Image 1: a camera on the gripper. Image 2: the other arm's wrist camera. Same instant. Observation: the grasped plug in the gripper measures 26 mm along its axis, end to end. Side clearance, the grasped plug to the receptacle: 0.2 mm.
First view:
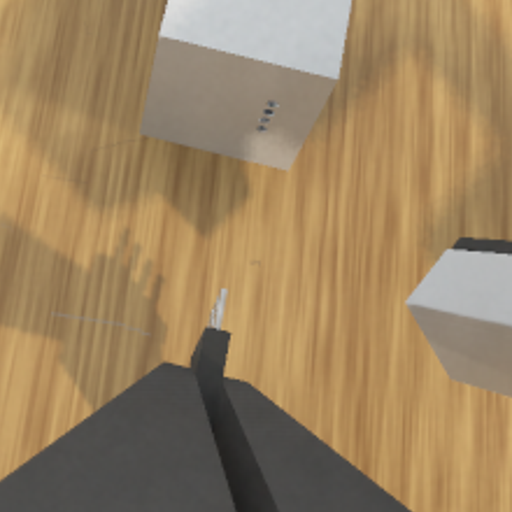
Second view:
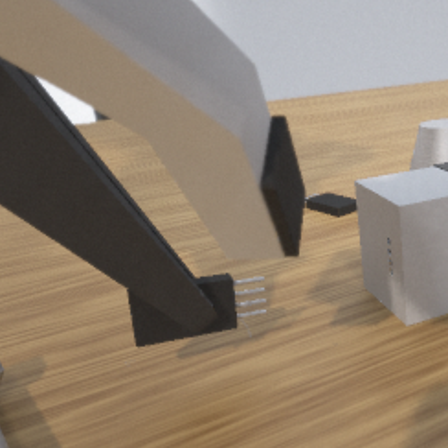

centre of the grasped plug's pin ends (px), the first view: (219,301)
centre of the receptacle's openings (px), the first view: (267,116)
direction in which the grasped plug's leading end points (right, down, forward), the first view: [0.21, -0.86, 0.46]
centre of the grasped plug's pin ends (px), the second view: (264,295)
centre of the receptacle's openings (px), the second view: (389,256)
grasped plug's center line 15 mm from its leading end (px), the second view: (189,308)
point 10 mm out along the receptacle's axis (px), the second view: (349,266)
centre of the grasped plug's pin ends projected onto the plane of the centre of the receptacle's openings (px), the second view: (388,264)
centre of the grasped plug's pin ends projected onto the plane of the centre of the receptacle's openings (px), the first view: (255,122)

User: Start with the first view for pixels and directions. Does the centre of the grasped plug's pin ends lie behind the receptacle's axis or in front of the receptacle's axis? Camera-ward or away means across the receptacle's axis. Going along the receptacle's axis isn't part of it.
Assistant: behind

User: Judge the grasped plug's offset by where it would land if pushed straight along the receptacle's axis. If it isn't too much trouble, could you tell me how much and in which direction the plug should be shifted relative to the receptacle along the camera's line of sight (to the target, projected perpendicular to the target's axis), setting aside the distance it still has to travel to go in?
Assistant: 2 mm toward the camera

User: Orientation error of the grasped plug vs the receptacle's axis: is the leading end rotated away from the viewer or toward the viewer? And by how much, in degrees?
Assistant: away, 5.0°

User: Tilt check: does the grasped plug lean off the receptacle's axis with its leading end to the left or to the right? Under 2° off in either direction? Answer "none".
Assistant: none

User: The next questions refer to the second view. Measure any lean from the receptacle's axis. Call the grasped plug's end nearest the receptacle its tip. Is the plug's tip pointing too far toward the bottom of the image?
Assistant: Yes

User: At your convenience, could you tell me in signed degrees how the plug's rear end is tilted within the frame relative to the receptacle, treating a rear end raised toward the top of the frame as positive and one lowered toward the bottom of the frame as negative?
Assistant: +4.5°
